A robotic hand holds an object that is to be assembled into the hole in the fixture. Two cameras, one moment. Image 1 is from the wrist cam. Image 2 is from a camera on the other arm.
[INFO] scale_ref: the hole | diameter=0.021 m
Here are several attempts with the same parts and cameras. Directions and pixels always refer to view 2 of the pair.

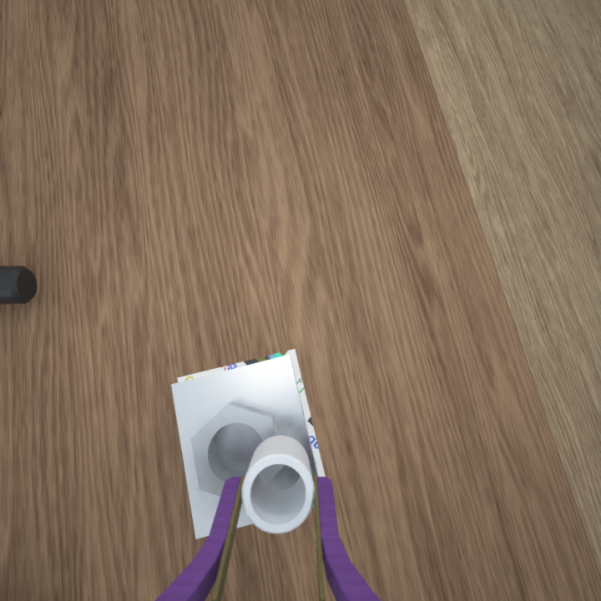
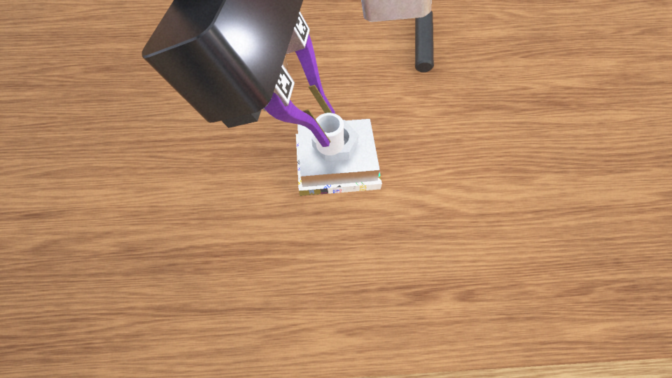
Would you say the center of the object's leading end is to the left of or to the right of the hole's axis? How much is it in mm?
3.8 mm left

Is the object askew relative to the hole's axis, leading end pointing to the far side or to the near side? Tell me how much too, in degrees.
2 degrees to the far side

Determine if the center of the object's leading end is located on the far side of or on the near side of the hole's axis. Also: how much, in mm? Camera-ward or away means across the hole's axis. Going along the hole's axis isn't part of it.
16.4 mm to the near side

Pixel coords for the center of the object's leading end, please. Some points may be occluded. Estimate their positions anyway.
(330,143)

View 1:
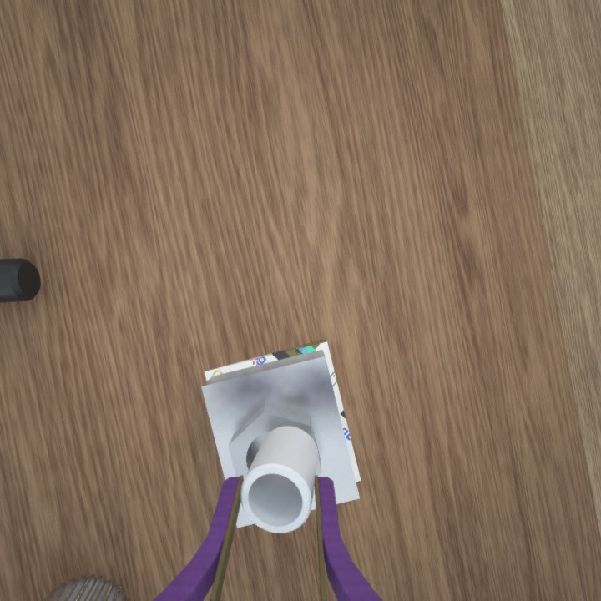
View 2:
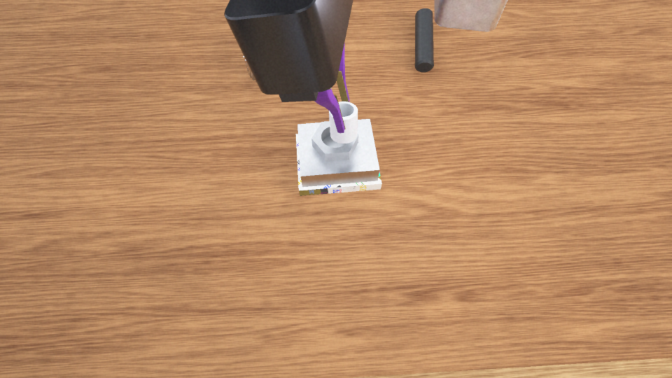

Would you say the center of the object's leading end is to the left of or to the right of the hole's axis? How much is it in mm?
6.3 mm right

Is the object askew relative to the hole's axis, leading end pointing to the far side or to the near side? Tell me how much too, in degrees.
8 degrees to the near side

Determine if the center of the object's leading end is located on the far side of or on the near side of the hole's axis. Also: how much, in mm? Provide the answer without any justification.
6.5 mm to the near side

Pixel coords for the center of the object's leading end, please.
(343,134)

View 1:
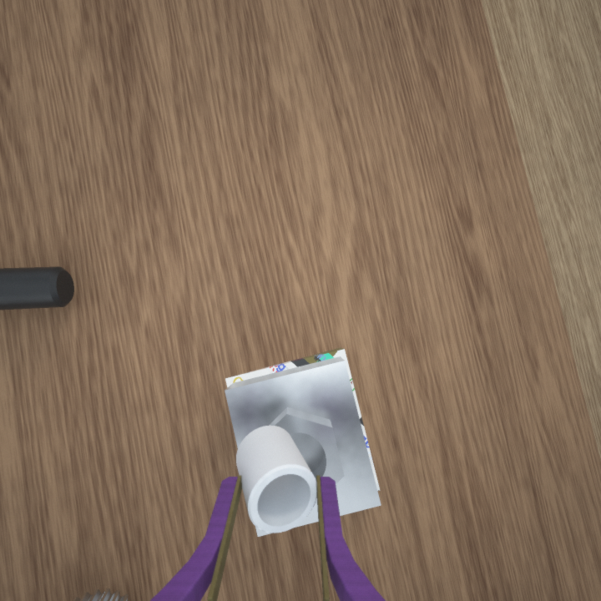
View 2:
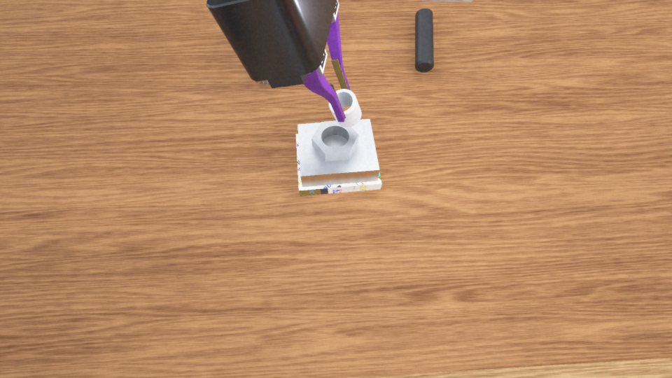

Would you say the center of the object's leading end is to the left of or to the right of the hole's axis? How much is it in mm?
9.5 mm right

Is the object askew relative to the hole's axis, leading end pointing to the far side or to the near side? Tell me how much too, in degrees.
18 degrees to the far side

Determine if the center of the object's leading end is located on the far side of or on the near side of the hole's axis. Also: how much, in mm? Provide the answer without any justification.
9.3 mm to the far side

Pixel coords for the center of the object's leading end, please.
(348,115)

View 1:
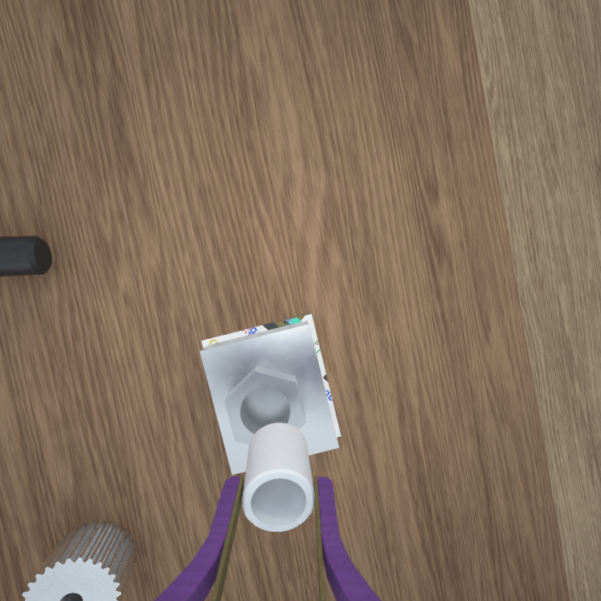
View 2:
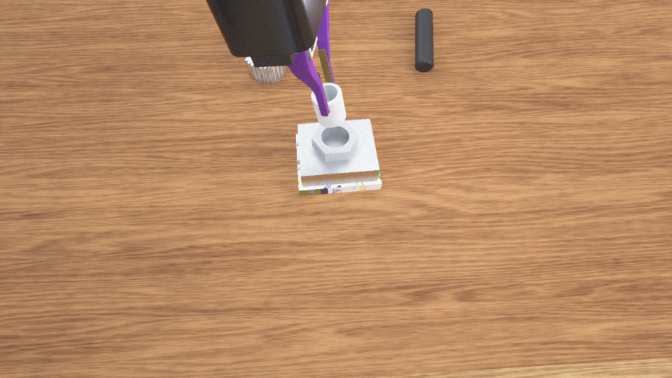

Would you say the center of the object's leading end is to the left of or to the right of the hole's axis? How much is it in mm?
2.2 mm left

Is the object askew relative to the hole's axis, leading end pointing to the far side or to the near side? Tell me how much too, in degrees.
1 degree to the far side

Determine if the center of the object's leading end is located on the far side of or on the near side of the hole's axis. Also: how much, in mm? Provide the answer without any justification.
6.2 mm to the near side

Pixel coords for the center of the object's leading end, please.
(331,116)

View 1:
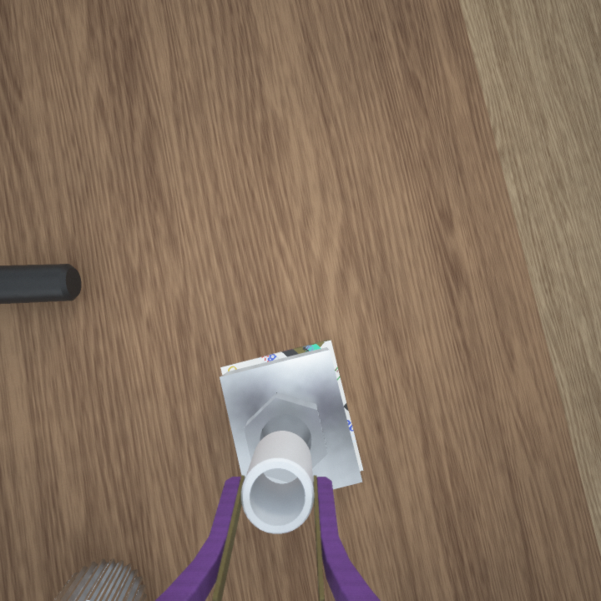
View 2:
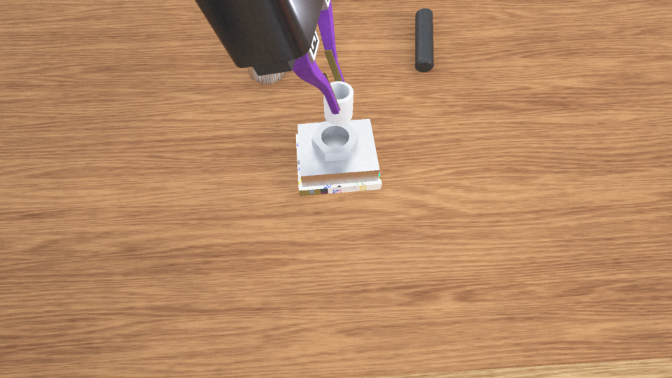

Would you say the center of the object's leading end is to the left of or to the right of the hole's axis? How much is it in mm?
2.3 mm right

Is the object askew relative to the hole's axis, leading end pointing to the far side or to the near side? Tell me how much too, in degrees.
0 degrees

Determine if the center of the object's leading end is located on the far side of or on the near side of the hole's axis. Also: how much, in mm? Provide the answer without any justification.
0.3 mm to the near side

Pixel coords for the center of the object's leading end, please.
(338,114)
